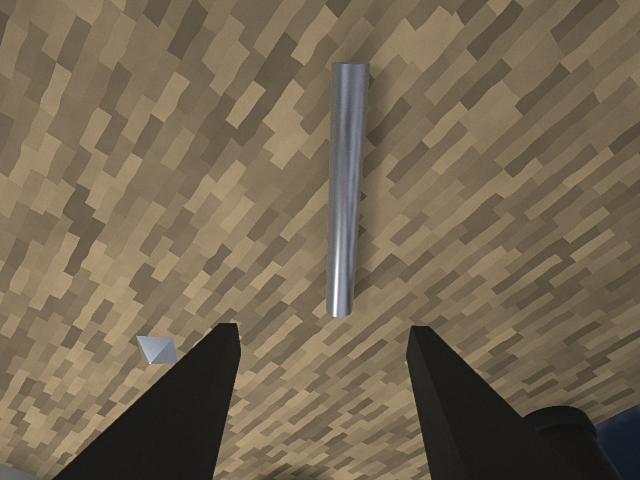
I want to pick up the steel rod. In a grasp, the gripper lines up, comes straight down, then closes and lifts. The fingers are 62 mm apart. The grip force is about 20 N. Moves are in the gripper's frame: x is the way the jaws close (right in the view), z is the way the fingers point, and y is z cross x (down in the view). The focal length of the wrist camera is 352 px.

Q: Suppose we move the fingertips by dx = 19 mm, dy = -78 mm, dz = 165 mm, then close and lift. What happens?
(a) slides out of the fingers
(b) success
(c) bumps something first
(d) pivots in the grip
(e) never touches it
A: d
